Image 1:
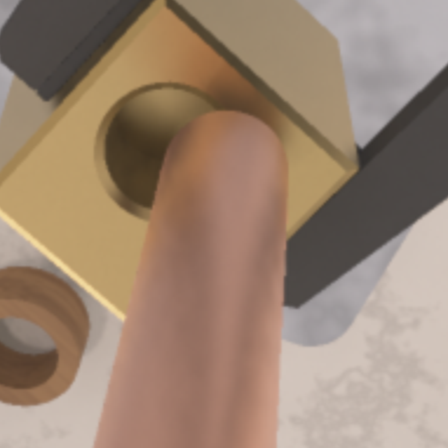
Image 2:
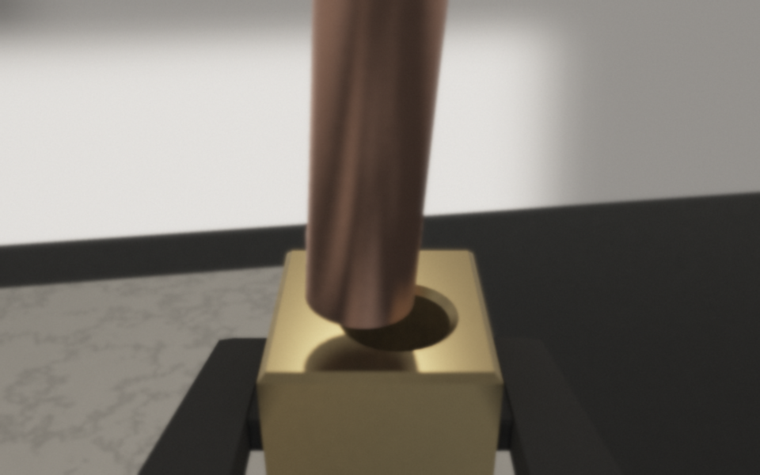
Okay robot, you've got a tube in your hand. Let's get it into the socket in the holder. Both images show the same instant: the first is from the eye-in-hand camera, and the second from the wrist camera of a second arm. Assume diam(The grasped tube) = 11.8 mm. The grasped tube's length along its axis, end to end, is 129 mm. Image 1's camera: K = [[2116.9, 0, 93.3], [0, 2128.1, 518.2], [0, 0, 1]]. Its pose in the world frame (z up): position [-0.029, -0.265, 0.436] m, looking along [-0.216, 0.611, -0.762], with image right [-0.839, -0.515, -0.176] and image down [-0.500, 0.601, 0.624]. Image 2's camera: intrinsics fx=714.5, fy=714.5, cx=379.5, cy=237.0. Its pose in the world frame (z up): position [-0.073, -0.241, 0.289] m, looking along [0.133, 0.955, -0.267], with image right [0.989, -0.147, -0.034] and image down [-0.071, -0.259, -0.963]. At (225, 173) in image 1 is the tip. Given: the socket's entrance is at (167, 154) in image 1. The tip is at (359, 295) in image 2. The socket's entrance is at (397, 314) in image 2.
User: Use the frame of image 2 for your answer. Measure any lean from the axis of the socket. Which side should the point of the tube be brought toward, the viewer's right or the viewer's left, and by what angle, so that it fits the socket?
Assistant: The viewer's right, 4°

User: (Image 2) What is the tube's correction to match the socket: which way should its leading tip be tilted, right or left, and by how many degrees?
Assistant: Right, 4 degrees

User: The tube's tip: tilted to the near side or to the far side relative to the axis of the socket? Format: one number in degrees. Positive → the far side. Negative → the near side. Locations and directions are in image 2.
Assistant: 1

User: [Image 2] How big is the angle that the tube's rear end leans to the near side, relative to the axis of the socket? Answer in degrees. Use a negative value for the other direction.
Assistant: 1

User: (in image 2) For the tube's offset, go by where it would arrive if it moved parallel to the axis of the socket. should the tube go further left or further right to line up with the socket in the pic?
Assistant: further right

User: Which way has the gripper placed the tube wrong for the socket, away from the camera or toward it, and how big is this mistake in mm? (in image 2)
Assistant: Toward the camera, 4 mm.

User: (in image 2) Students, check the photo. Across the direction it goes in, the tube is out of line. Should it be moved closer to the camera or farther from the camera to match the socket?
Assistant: Farther
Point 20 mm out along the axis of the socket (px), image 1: (161, 227)
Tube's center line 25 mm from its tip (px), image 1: (213, 254)
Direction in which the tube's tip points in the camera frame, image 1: [0.10, -0.42, 0.90]
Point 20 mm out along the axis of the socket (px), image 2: (400, 153)
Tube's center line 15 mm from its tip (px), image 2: (368, 168)
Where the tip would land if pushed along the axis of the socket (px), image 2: (360, 333)
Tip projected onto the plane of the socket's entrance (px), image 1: (225, 155)
